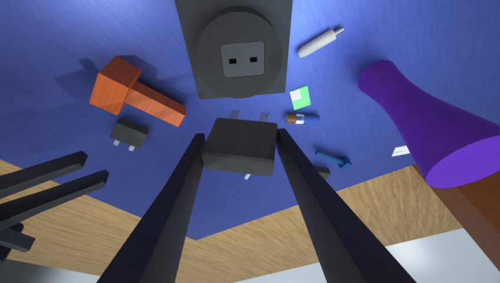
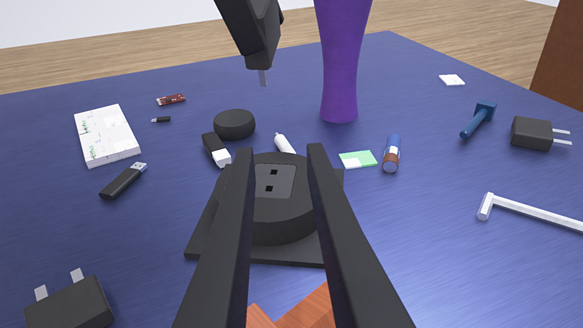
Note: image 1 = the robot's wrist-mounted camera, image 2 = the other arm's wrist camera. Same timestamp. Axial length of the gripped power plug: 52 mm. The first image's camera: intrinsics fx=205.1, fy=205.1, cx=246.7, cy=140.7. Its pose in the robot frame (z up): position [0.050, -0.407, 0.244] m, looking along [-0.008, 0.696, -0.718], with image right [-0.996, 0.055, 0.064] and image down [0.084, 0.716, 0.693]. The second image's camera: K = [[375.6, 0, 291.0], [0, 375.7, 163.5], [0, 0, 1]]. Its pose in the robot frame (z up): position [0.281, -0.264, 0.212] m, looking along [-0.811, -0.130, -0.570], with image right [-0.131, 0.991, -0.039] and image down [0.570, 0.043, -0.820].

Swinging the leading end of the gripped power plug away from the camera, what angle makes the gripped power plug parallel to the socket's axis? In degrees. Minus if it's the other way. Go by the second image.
-13

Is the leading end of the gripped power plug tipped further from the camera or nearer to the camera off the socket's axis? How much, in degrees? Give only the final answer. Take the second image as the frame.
Further, 13°

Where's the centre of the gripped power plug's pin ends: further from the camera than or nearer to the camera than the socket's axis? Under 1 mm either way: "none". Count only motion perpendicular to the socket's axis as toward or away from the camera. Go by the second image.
none

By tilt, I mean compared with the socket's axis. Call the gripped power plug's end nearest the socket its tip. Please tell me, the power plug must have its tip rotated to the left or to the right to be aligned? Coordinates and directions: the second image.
To the left.

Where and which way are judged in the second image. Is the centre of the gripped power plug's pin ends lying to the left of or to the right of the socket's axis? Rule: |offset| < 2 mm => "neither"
Right

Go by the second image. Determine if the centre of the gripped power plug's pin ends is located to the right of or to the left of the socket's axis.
Right

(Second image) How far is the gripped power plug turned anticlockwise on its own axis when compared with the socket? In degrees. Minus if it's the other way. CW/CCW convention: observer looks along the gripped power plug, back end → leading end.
-2
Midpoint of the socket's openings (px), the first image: (243, 60)
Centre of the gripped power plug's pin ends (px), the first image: (250, 112)
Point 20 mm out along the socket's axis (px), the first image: (244, 68)
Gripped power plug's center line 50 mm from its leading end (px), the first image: (236, 163)
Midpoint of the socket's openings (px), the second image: (271, 179)
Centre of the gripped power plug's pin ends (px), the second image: (267, 74)
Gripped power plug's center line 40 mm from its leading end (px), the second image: (259, 17)
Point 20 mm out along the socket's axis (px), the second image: (269, 159)
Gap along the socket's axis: 88.3 mm
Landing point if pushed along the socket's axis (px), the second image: (275, 179)
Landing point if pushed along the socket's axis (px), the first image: (244, 63)
